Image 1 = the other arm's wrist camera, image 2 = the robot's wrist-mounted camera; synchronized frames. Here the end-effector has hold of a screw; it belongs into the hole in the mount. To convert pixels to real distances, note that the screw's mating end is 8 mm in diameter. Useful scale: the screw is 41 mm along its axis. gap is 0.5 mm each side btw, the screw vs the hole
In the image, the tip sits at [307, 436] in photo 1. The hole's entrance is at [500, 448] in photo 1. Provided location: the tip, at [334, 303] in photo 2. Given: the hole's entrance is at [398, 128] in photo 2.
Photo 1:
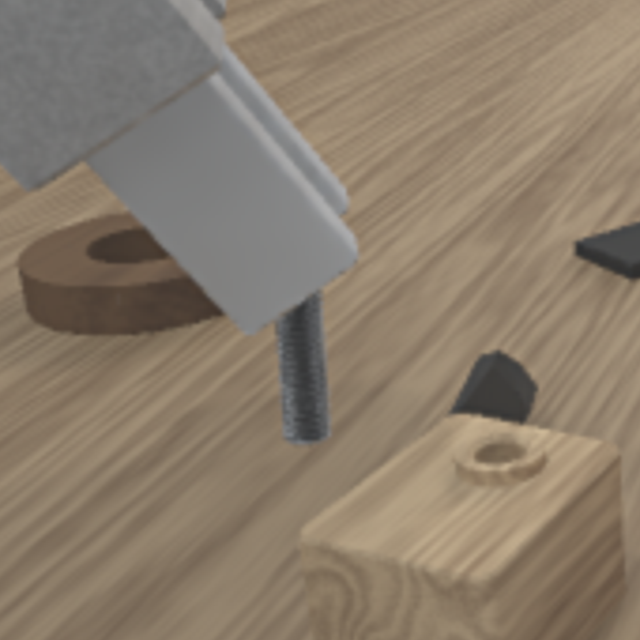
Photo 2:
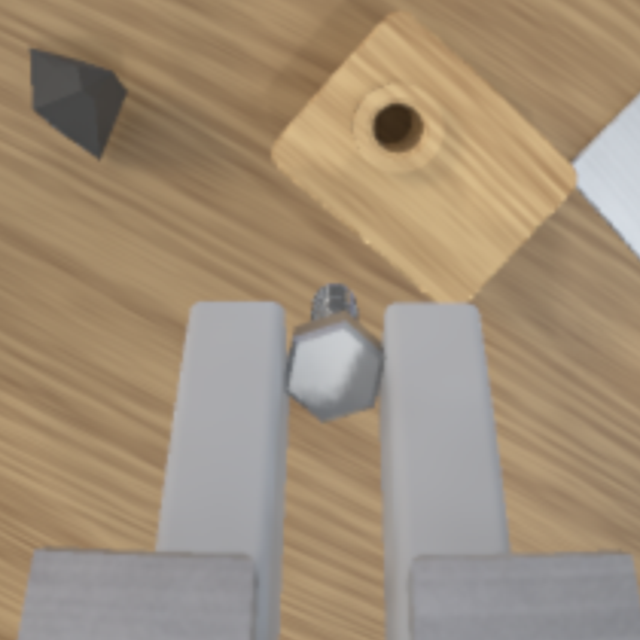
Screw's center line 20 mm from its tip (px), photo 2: [334, 332]
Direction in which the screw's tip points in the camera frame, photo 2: [0.00, -0.34, 0.94]
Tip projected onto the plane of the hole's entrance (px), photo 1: [309, 449]

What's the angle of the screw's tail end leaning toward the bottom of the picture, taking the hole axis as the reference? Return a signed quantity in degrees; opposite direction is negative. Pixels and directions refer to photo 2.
-3

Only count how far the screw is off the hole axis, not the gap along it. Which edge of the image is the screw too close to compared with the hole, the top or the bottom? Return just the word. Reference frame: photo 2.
bottom

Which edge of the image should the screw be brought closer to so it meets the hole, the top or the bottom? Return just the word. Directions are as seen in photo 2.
top
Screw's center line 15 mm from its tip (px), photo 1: [302, 357]

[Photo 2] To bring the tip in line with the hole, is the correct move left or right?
Right
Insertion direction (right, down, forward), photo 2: [0.00, -0.38, 0.92]
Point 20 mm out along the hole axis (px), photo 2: [408, 135]
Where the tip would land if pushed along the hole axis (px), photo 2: [334, 299]
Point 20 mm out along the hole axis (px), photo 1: [492, 345]
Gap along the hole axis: 2.6 mm
